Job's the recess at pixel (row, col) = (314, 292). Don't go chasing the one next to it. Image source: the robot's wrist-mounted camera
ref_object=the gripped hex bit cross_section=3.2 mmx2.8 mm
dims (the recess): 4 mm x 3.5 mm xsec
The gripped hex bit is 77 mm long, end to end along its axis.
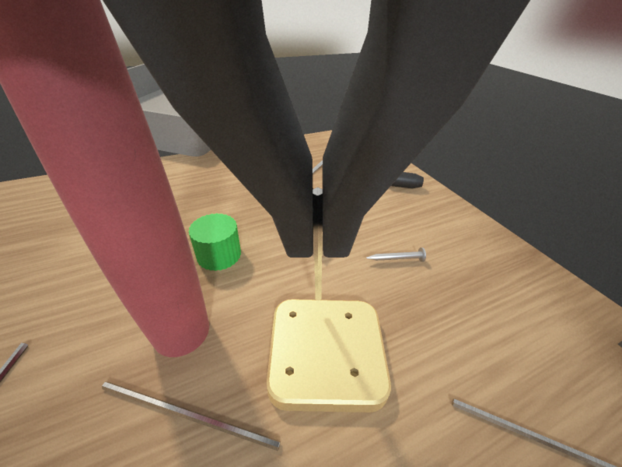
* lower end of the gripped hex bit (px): [318, 297]
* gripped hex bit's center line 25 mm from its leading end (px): [318, 275]
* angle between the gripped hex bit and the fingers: 0°
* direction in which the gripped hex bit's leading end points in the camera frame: [0.02, 0.54, 0.84]
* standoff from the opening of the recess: 8.7 mm
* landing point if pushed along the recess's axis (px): [317, 308]

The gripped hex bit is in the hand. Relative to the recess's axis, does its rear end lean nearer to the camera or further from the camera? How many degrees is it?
17° nearer

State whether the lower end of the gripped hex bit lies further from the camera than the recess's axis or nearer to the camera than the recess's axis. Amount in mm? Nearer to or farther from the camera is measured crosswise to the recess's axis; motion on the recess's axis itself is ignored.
3.7 mm further

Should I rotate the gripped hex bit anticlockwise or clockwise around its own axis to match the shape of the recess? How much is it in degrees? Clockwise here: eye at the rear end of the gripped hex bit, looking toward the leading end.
Unclear from this view: probably between 17° clockwise and 24° anticlockwise. A closer look or another angle would help.

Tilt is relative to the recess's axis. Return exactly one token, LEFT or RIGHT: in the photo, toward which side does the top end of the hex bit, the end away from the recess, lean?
LEFT

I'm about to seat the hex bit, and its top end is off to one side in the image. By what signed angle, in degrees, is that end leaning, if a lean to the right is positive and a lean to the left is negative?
-3°
